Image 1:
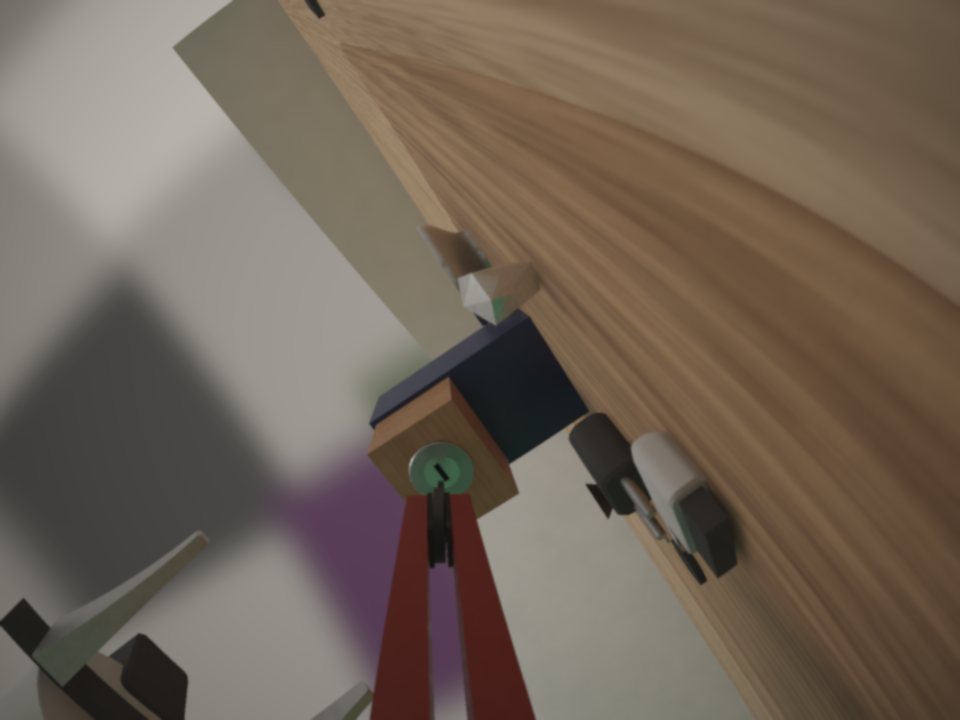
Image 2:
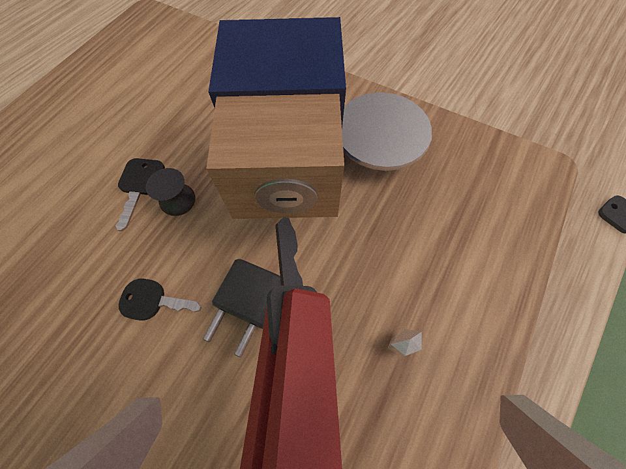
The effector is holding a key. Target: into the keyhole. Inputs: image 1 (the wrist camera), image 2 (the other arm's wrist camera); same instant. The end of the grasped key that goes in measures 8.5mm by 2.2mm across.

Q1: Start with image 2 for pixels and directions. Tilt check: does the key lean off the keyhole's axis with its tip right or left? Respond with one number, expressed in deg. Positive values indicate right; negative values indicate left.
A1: -7

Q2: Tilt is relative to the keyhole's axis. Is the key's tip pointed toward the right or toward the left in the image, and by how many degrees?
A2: Toward the left, 7°

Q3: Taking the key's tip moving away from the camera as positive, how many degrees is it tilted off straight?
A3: -2°

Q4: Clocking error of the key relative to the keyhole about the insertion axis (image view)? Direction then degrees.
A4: CW 33 deg

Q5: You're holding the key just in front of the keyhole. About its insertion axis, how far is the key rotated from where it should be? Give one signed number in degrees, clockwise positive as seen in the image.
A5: +33°

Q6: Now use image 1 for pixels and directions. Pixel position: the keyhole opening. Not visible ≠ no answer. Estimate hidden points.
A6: (441, 472)

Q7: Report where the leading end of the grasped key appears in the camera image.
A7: (441, 483)

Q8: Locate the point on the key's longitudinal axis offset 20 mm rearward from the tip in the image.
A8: (440, 502)

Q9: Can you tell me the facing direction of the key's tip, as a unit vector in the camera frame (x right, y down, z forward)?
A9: [-0.05, -0.07, 1.00]

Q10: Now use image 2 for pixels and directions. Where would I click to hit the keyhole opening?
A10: (286, 199)

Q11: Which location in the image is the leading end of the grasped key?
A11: (285, 218)

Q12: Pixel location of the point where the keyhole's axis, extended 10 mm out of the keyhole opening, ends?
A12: (285, 220)

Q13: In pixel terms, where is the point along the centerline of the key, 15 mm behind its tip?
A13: (288, 252)

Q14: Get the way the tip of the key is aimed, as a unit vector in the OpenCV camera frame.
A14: [-0.13, -0.92, 0.37]

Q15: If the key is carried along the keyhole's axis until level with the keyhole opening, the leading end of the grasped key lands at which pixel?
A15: (285, 198)

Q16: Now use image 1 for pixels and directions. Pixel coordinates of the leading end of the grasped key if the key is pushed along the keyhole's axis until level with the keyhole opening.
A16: (441, 473)

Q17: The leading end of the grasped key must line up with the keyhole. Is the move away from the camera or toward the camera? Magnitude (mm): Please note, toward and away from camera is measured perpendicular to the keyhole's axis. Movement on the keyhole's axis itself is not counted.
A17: 0.6 mm toward
